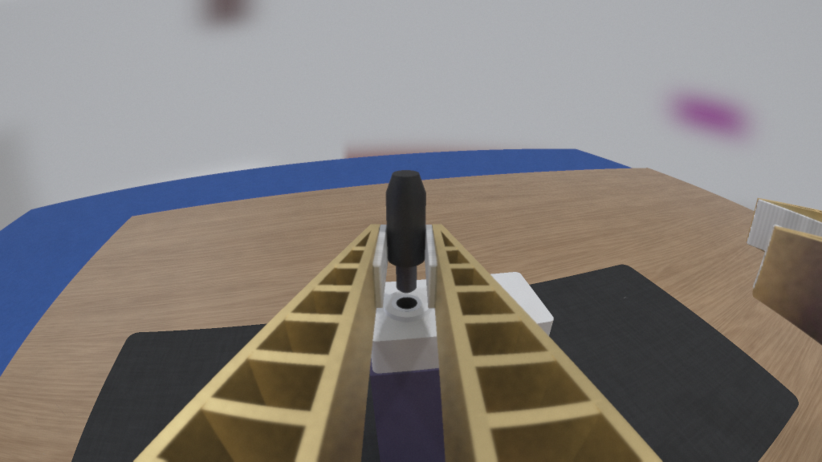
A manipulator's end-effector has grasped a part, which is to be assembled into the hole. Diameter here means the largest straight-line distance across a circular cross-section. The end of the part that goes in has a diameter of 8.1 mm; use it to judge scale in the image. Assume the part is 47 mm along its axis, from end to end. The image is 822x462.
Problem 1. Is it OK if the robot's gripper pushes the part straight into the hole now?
Yes. It's lined up and straight, so slide it straight in.
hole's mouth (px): [406, 303]
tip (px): [406, 289]
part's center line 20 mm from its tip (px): [406, 243]
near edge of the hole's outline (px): [406, 309]
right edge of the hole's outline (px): [417, 302]
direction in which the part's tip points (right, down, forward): [0.00, 0.91, 0.40]
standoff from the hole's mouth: 6.7 mm
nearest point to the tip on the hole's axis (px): [406, 289]
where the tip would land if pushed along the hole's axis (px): [406, 303]
